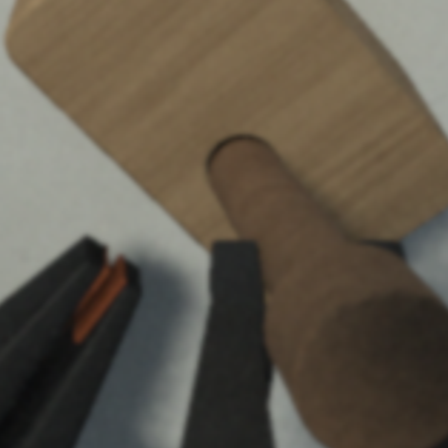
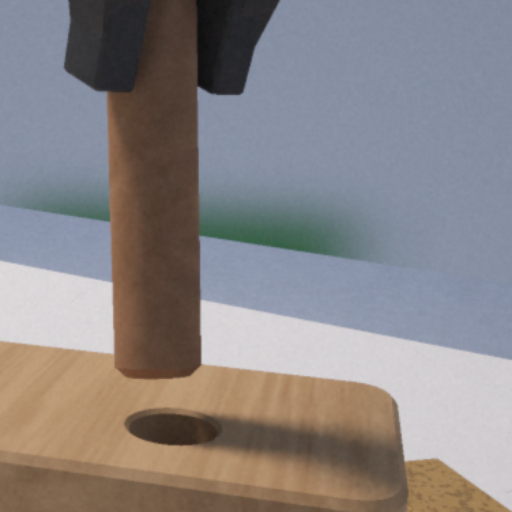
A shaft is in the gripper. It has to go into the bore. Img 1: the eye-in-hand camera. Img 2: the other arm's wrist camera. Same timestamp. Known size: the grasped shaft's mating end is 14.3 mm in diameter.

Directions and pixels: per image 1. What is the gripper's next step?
Tilt the shaft's back end 7° left and 12° away from the camera, pivoting on its leading end. Move the shaft 4 mm away from the camera. Then guide it straight in.
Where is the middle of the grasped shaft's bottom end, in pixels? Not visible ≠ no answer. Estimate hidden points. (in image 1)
(242, 171)
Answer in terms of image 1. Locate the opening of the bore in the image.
(242, 168)
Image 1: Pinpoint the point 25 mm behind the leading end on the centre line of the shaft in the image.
(270, 211)
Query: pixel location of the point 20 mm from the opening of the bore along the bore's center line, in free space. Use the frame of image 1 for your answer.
(253, 220)
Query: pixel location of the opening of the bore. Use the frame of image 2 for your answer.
(173, 425)
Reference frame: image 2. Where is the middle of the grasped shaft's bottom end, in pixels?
(158, 375)
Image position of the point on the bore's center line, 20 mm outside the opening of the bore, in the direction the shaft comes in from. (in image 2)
(181, 307)
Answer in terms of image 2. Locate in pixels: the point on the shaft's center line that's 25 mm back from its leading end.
(154, 220)
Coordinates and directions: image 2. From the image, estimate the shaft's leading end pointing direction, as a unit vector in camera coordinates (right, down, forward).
[0.02, 0.99, 0.14]
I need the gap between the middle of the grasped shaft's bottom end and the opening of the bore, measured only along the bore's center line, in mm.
8 mm
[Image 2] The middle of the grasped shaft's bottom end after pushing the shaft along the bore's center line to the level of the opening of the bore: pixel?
(155, 419)
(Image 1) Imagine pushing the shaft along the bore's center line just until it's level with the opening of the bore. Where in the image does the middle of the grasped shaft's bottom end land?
(239, 152)
